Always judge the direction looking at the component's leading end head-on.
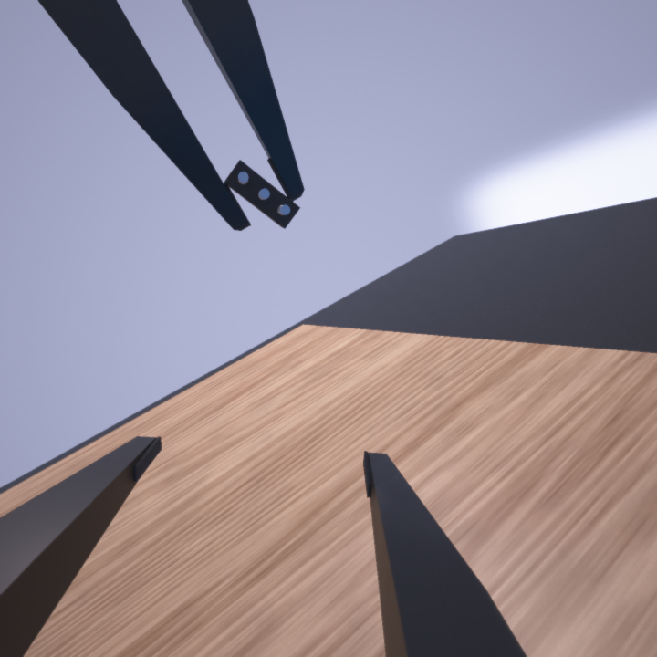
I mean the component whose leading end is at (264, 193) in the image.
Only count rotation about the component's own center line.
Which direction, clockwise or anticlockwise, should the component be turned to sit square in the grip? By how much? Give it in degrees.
24° clockwise
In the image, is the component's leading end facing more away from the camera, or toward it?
Toward
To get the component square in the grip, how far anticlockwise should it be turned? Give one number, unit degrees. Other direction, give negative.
-24
